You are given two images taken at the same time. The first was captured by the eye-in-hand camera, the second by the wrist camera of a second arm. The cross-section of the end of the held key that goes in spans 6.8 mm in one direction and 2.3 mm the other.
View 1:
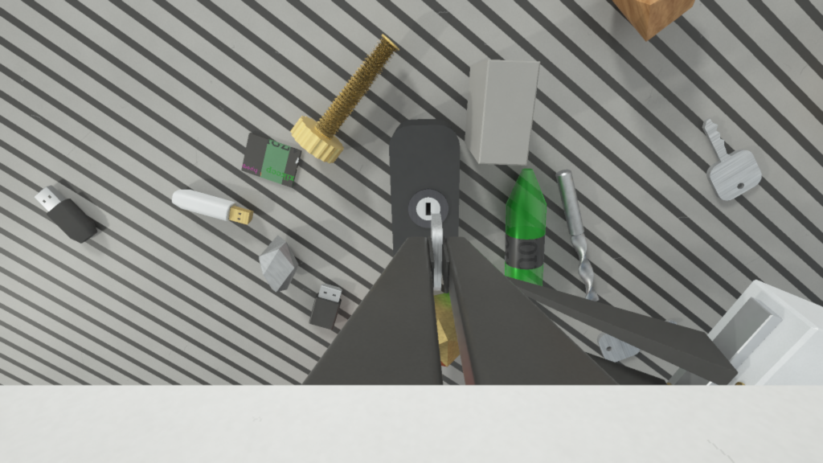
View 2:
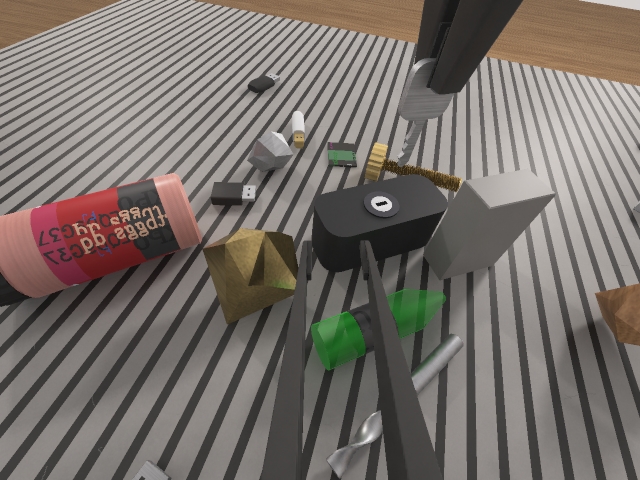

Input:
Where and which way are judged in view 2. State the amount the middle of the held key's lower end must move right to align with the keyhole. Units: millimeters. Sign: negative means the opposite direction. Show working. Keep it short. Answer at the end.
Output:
Leading end at [400, 165], keyhole at [381, 203]
Gap along the axis ≈ 29.8 mm
Pushed straight in, it lands at [386, 205]
Its miss has a component of 5.3 px right
Scale that way ≈ 1.68 px/mm
Offset = 5.3 / 1.68 = 3.2 mm
So: -3.2

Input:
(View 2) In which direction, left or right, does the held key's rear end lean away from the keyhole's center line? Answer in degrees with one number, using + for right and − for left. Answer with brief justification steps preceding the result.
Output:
Leading end at [400, 165]
30 mm back along its center line: [421, 111]
If it were straight, that would be at [417, 112]
The difference has a component of 3.3 px right
At about 2.23 px/mm, that's 3.3 / 2.23 = 1.5 mm
Its rear end leans asin(1.5 / 30) = 3° that way, so its leading end points left
So: 3

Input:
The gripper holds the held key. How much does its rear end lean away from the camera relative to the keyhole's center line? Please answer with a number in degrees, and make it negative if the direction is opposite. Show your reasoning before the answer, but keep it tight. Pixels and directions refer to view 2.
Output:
If it were straight, the held key would be seen about 55° from end-on
It's seen about 57° from end-on
Its rear end leans 57 - 55 = 2° away from the camera, so its leading end points towards the camera
So: 2
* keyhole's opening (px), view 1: [428, 208]
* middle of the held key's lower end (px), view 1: [433, 223]
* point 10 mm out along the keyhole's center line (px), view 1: [428, 214]
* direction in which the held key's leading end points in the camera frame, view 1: [0.03, -0.28, 0.96]
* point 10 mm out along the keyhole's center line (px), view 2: [385, 191]
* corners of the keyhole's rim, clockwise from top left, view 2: [375, 203], [385, 200], [388, 204], [377, 206]
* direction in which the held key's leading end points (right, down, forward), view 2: [-0.14, 0.64, 0.76]
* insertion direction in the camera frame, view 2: [-0.07, 0.62, 0.78]
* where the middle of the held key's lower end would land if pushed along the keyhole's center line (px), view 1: [432, 204]
